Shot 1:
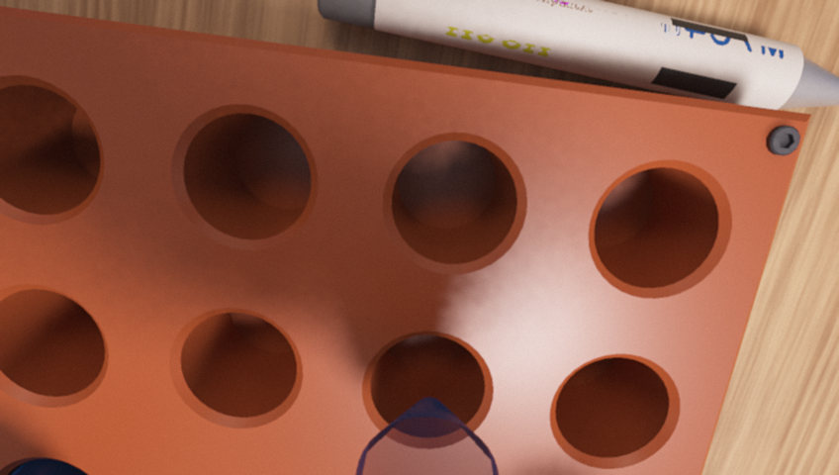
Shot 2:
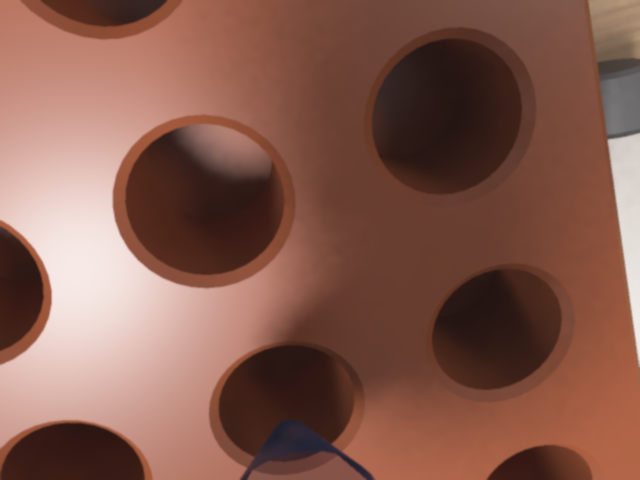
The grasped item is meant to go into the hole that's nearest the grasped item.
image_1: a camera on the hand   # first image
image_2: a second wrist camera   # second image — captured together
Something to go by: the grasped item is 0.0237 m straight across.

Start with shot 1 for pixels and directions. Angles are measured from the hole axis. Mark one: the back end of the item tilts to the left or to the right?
left
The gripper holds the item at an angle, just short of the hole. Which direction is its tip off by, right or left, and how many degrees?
Right, 2 degrees
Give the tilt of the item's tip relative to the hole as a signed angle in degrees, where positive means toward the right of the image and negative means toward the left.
+2°
